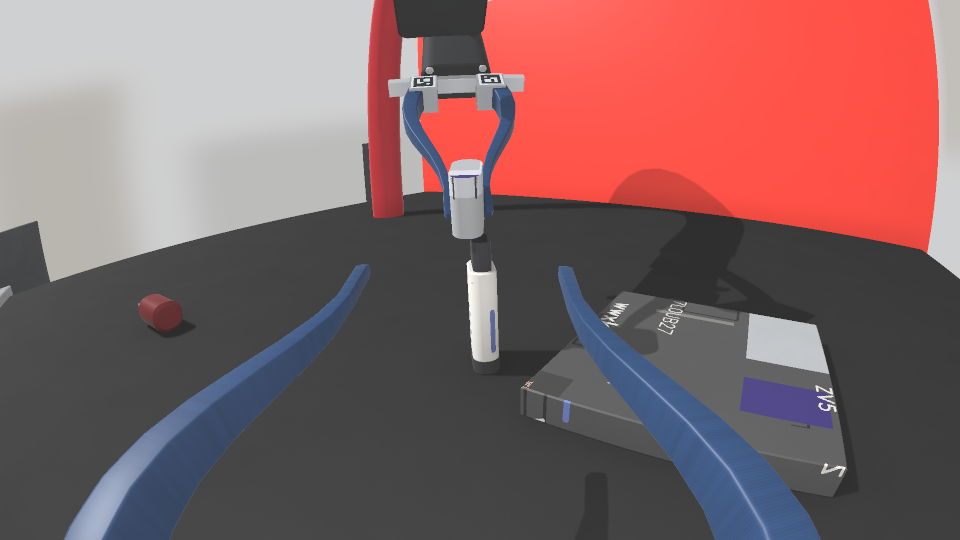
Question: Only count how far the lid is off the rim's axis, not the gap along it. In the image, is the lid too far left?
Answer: Yes
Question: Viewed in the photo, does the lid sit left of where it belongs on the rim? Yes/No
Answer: Yes
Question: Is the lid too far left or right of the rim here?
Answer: left
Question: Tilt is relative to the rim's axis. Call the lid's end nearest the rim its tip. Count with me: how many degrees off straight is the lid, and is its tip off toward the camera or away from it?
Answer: 14.8 degrees, away from the camera.
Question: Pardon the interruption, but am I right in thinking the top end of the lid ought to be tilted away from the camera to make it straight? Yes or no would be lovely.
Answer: Yes
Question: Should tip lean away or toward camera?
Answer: toward
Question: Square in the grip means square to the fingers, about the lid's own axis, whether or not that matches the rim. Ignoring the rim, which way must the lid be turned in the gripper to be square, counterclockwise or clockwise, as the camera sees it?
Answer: It must be turned counterclockwise in the gripper.
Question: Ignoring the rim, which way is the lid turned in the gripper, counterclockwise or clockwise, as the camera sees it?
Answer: It's turned clockwise in the gripper.
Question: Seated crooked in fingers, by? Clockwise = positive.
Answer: +7.2°
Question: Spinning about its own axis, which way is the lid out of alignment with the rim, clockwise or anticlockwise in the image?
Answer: It's out clockwise.
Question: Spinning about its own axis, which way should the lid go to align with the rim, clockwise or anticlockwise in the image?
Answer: It should go anticlockwise.
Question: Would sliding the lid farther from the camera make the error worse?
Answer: Yes
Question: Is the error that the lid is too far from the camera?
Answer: Yes
